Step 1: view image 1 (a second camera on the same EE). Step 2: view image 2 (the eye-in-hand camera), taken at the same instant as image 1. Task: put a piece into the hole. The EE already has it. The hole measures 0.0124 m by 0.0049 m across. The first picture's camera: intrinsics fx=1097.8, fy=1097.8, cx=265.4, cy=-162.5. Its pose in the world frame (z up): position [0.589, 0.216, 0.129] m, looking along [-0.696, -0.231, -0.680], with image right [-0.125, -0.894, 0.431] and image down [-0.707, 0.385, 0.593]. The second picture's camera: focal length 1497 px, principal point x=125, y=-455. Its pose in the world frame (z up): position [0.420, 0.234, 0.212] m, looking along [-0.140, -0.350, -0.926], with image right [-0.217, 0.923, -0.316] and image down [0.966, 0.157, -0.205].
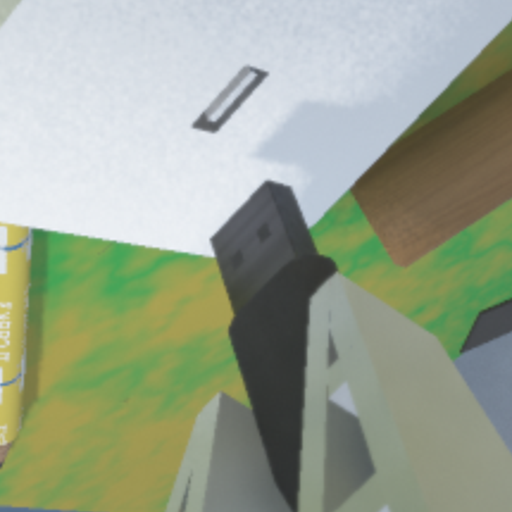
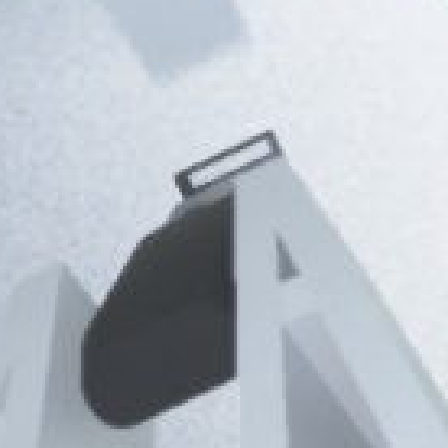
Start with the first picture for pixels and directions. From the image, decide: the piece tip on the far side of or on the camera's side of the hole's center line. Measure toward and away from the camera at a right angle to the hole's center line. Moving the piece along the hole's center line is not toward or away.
Far side

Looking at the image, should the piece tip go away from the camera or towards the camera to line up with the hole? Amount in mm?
Towards, 2.2 mm

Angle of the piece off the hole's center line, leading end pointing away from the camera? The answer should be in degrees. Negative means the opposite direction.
2

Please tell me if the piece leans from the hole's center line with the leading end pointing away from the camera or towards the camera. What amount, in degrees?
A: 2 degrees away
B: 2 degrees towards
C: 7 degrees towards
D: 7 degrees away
A
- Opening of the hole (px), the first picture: x=230, y=100
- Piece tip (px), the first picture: x=249, y=211
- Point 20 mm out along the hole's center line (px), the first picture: x=287, y=220
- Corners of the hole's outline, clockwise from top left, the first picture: x=245, y=64, x=270, y=72, x=215, y=134, x=189, y=127
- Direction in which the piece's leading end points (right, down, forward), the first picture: [-0.31, -0.56, 0.77]
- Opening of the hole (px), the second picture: x=231, y=173
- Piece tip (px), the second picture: x=238, y=200
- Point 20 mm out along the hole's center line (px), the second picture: x=186, y=230
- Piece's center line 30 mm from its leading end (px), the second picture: x=178, y=331
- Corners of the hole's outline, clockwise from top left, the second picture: x=171, y=175, x=272, y=127, x=293, y=172, x=191, y=219
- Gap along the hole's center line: 15.2 mm
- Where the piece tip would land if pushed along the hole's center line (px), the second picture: x=268, y=159
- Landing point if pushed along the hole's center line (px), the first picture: x=209, y=121

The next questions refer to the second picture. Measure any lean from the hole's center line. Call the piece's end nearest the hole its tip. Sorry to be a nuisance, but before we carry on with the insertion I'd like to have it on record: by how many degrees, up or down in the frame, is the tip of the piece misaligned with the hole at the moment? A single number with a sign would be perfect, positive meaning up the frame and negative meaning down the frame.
+3°

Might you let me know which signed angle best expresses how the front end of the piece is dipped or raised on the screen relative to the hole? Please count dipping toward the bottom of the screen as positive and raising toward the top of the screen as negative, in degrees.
-3°
